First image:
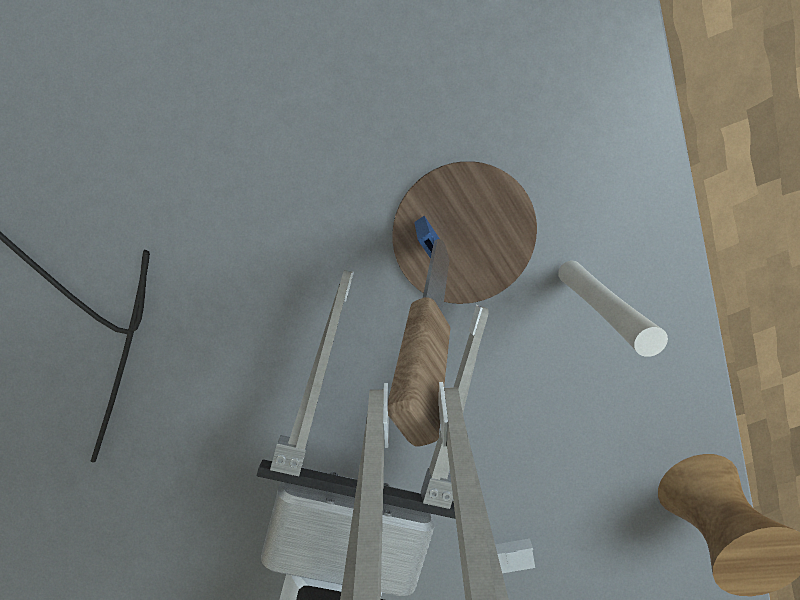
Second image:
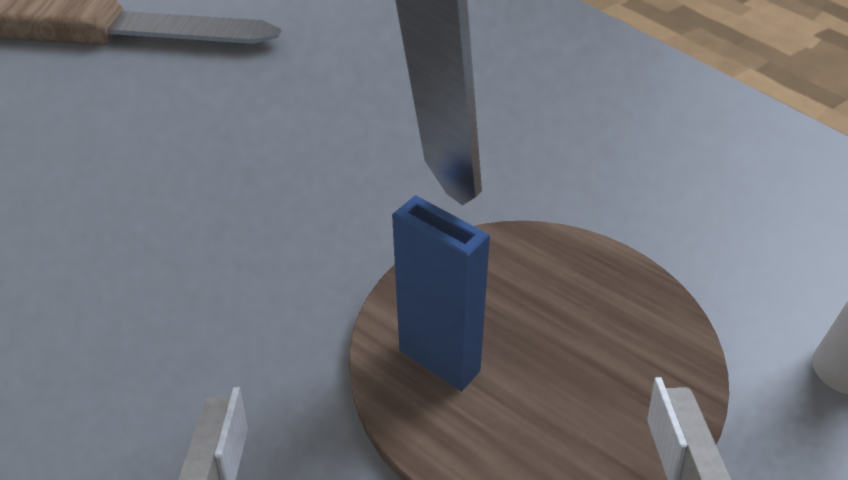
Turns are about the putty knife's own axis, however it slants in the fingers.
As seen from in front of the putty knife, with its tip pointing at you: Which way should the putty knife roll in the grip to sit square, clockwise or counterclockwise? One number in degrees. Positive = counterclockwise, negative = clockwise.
28.6
